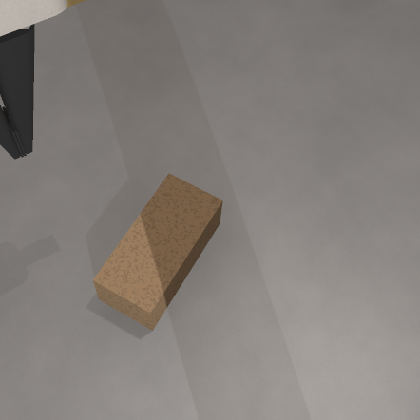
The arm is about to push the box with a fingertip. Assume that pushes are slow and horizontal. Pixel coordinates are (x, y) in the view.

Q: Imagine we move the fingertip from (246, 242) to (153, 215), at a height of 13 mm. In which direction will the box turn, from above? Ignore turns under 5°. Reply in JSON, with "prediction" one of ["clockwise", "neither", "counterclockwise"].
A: {"prediction": "counterclockwise"}
